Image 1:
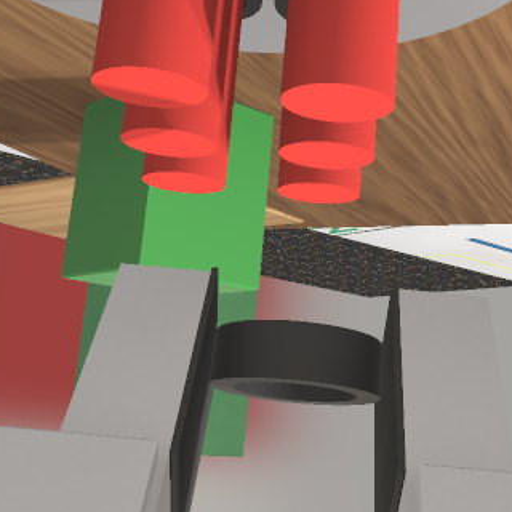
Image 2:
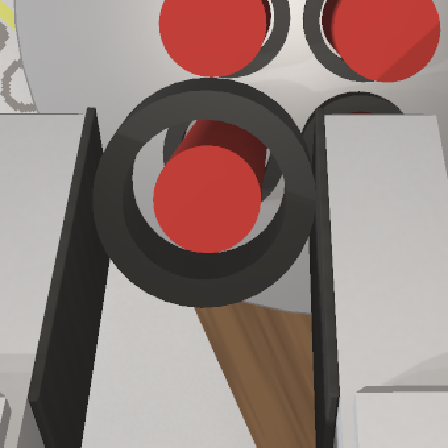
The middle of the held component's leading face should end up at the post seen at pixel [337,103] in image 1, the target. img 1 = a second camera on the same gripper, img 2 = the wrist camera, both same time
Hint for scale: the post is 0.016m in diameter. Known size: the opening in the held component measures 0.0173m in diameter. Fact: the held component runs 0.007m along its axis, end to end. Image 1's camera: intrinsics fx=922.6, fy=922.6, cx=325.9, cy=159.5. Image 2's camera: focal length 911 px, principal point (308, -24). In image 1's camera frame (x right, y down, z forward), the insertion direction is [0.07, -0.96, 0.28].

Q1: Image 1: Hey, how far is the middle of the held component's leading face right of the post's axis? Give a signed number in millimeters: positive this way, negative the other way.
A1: -3.0

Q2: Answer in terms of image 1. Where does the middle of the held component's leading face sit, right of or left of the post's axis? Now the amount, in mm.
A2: left, 3.0 mm

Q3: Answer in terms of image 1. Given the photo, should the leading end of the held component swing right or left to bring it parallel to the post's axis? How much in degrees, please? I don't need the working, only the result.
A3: left, 1°

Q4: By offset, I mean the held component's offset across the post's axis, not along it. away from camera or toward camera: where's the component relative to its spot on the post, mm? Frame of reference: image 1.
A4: away from camera, 9.4 mm

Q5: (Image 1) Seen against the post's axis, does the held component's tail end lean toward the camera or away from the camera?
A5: toward
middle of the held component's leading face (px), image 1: (299, 338)
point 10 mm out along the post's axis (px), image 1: (332, 172)
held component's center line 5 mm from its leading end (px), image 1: (296, 374)
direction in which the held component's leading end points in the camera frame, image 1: [0.08, -0.93, 0.37]
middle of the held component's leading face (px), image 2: (209, 179)
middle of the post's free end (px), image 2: (207, 199)
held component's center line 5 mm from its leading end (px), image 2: (206, 192)
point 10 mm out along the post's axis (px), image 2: (200, 216)
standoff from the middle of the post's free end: 31.6 mm
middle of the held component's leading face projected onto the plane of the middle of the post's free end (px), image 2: (226, 135)
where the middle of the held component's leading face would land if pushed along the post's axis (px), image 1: (315, 123)

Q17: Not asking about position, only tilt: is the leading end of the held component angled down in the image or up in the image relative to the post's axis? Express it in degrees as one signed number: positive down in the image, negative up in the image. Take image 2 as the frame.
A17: -5

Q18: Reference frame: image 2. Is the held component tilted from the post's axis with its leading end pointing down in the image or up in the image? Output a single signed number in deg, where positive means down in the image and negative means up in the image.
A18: -5

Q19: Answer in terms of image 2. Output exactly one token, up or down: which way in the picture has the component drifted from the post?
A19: up

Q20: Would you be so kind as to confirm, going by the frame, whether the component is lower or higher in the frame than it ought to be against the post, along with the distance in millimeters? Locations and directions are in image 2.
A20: Higher, 9.4 mm
